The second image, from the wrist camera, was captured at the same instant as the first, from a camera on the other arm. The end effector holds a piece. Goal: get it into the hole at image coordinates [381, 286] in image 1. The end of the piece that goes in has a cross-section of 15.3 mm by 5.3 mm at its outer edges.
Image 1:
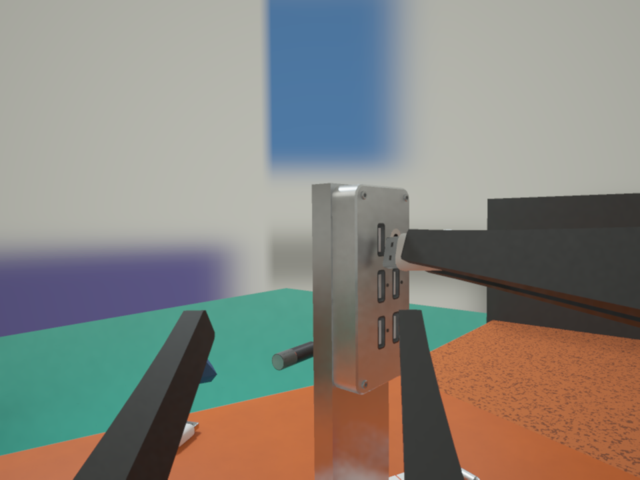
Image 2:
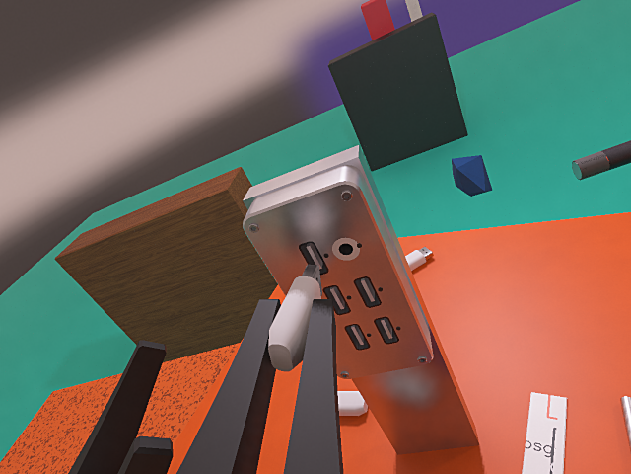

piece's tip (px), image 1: (387, 252)
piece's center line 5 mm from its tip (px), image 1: (395, 252)
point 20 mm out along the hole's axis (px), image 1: (415, 290)
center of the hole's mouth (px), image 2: (337, 300)
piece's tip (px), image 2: (314, 279)
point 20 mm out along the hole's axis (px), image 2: (333, 335)
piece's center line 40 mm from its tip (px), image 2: (282, 353)
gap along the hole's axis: 5 mm
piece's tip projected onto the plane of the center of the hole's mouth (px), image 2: (316, 271)
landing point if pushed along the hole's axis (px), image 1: (379, 252)

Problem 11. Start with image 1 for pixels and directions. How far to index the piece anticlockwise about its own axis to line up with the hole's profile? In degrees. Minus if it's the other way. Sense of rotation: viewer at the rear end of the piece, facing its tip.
18.4

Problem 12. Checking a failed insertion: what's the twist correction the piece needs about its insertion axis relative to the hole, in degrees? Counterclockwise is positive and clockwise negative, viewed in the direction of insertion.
18.4°

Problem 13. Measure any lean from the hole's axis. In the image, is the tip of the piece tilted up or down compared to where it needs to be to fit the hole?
down

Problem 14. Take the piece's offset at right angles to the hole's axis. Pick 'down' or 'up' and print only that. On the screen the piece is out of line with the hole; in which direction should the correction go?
down

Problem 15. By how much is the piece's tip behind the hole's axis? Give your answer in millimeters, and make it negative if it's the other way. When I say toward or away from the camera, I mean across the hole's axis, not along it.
-4

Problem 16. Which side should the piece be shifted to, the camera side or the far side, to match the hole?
The far side, 4 mm.

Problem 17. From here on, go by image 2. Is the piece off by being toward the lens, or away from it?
Toward the lens, 14 mm.

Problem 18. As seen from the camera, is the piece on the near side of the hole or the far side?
near
